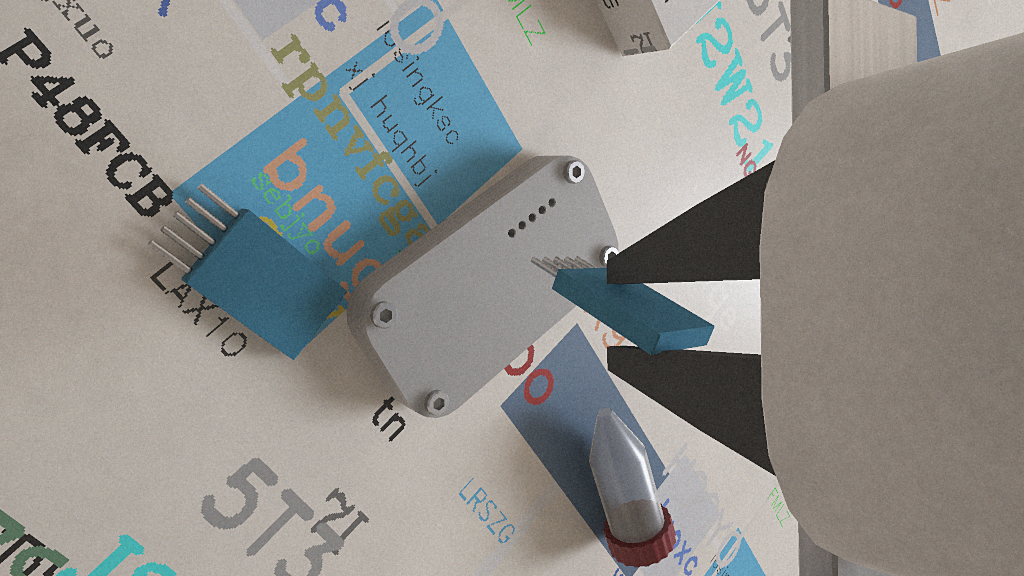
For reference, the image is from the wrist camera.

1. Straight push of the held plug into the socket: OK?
Not yet. Swing the held plug's back end 17° toward the top of the picture and 9° nearer to the camera, pivoting on its tip. Twist it 35° anticlockwise, as seen from its back end. Shift the held plug 8.7 mm toward the top of the picture and 5.4 mm further from the camera. Then guide it straight in.

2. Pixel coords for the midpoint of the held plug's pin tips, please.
(555, 259)

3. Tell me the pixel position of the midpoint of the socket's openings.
(532, 217)

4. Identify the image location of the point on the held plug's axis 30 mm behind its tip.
(657, 323)

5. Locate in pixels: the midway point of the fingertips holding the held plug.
(614, 315)

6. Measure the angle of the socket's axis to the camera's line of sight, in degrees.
37°

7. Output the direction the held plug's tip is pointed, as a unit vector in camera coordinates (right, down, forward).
[-0.63, -0.44, 0.64]

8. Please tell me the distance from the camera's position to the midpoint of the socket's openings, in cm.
18.0 cm

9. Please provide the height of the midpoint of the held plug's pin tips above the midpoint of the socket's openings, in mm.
17.7 mm

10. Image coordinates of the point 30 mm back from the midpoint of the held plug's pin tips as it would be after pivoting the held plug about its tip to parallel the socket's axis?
(655, 277)

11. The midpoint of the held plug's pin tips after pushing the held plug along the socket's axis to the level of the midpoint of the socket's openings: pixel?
(509, 250)
